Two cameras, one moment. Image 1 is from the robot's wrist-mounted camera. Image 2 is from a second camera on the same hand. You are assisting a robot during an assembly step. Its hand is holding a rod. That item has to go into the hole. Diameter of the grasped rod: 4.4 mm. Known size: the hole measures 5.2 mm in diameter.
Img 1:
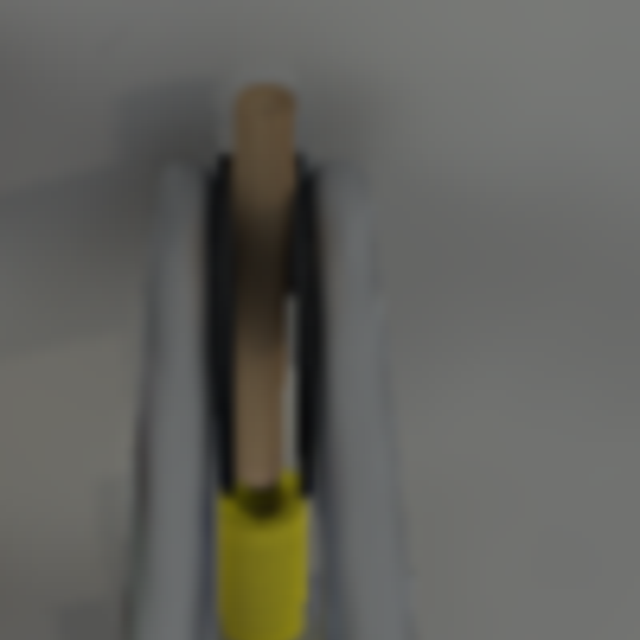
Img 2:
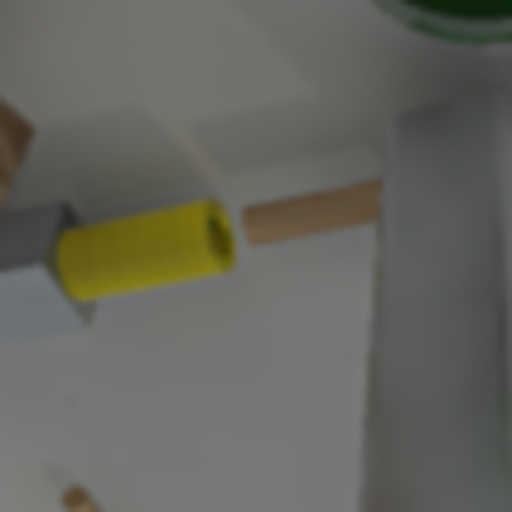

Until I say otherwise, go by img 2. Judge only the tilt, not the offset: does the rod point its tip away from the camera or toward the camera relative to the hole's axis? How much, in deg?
toward, 1 deg
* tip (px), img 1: (258, 466)
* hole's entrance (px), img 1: (260, 495)
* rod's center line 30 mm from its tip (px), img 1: (263, 197)
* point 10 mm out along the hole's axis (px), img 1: (258, 418)
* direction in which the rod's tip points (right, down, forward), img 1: [-0.02, 0.87, 0.50]
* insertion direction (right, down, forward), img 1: [0.01, 0.86, 0.50]
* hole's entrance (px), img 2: (220, 235)
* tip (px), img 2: (249, 226)
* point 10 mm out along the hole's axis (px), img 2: (305, 216)
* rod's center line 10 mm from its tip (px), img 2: (337, 208)
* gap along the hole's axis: 3.5 mm
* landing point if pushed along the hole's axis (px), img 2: (220, 232)
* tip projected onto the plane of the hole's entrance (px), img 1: (258, 493)
